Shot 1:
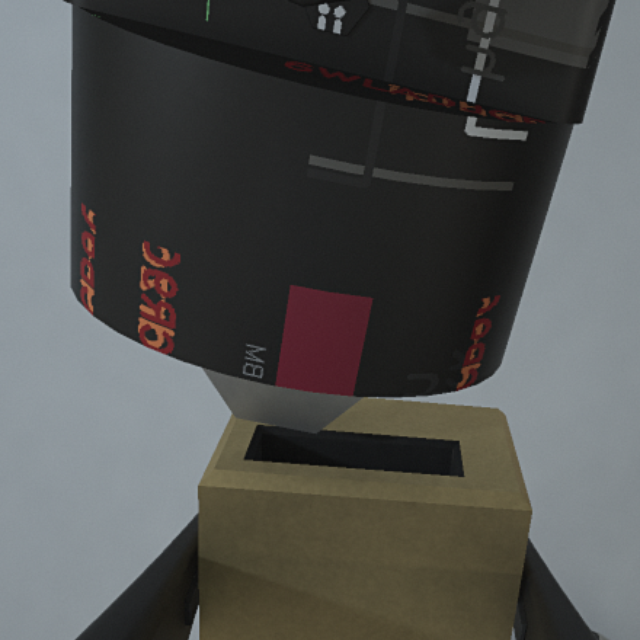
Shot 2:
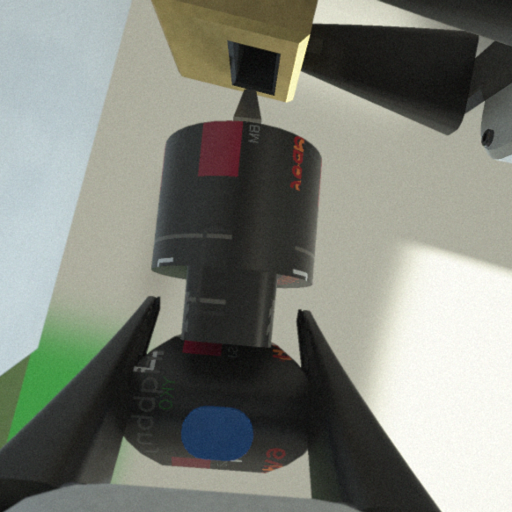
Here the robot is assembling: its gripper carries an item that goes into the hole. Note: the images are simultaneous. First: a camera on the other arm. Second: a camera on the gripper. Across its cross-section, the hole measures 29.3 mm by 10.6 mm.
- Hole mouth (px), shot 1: [356, 449]
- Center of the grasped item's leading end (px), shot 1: [277, 420]
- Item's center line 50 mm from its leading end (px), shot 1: [334, 59]
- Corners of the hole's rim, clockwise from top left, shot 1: [262, 427], [453, 442], [457, 473], [251, 457]
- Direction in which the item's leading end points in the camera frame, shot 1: [-0.22, 0.83, 0.52]
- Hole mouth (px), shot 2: [253, 71]
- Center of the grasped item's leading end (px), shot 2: [249, 98]
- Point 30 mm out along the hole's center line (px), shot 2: [226, 184]
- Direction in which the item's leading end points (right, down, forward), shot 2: [0.09, -0.99, 0.11]
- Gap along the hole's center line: 3.7 mm
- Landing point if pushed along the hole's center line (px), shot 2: [252, 86]
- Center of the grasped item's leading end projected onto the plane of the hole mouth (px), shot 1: [277, 442]

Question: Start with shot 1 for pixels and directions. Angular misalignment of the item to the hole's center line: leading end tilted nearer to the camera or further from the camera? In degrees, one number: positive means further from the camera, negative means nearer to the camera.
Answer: +8.9

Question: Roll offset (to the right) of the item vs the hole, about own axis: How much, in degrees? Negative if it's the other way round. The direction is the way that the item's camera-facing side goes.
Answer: -1.3

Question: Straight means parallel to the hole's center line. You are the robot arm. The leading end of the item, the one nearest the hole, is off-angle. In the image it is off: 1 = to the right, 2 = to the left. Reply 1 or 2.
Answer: 2

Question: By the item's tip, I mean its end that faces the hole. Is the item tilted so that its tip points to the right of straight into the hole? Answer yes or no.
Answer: no
